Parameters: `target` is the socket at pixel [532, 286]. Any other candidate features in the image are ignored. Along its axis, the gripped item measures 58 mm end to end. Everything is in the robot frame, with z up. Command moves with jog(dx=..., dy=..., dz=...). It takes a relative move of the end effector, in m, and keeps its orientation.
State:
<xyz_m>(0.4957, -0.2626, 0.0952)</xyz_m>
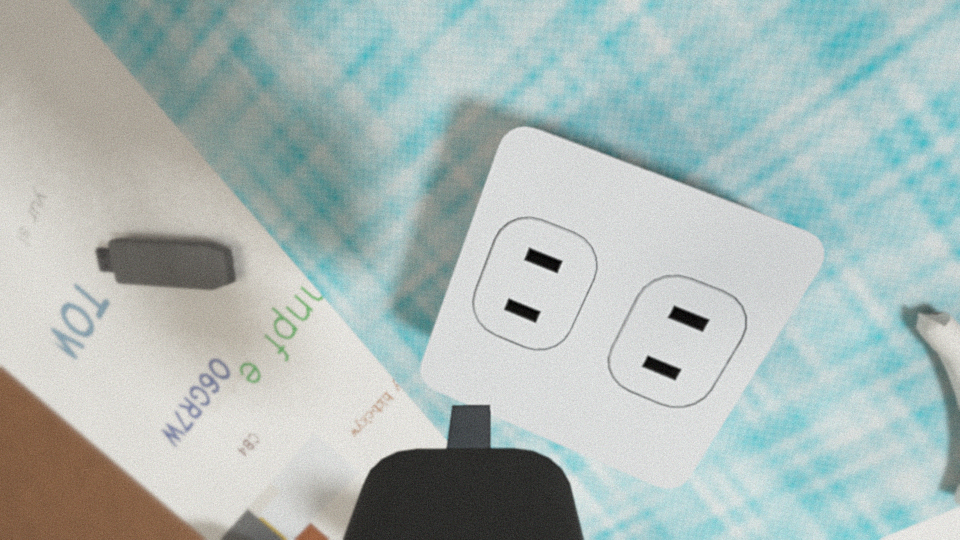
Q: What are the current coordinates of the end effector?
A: (0.4957, -0.2626, 0.0952)
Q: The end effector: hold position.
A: jog(dx=0.0000, dy=0.0000, dz=0.0000)
